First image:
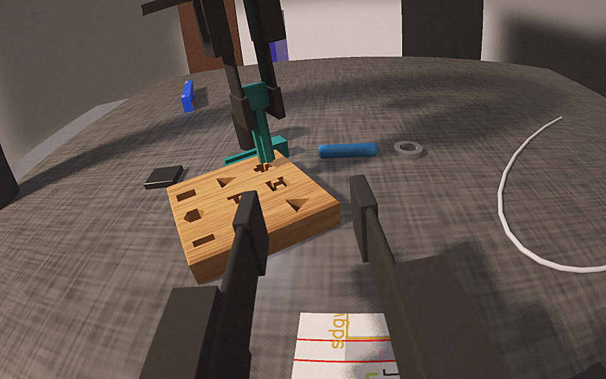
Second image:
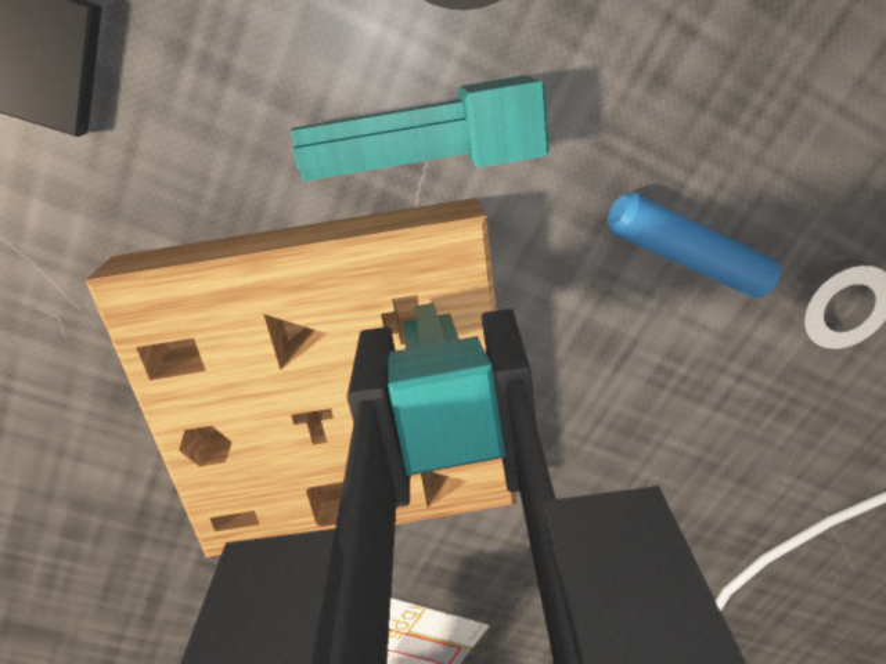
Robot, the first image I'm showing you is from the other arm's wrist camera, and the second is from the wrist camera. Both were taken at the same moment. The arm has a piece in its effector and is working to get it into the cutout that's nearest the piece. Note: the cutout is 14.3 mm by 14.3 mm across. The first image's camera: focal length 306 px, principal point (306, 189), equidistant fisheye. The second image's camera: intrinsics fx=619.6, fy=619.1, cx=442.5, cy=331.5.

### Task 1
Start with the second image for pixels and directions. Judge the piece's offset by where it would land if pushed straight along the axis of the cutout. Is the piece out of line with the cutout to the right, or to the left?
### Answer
right

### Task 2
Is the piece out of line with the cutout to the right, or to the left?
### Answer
right

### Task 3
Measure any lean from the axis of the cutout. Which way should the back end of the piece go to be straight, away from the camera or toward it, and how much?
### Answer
Away from the camera, 11 degrees.
